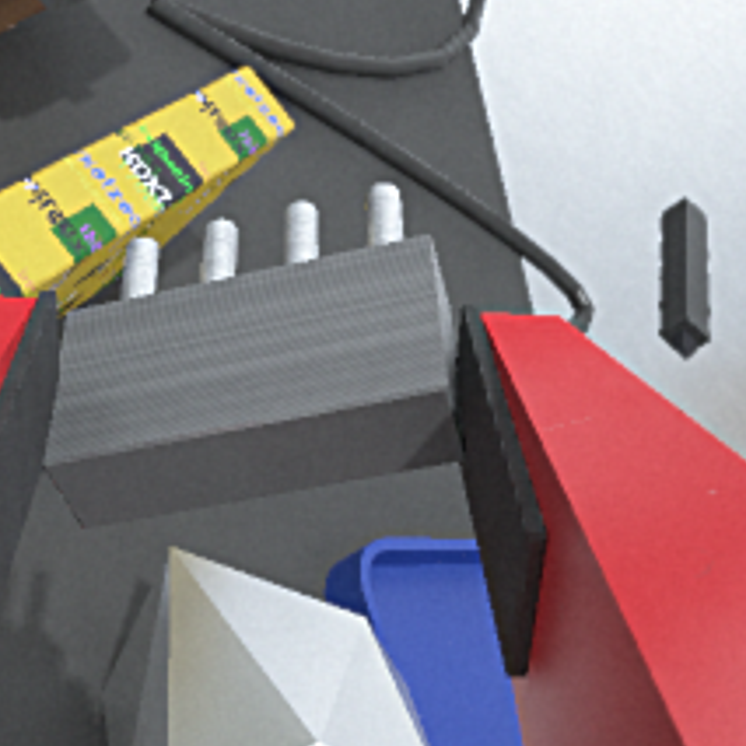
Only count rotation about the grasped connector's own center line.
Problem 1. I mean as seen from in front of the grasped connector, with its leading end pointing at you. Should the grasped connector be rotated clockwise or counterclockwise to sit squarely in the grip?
Counterclockwise
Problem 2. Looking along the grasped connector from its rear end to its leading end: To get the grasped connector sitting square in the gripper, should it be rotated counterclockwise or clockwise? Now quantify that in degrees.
Clockwise, 17.9°
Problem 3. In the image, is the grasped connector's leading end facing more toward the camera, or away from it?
Away
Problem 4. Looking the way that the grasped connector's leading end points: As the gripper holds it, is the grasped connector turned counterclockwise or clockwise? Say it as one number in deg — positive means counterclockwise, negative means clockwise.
17.9
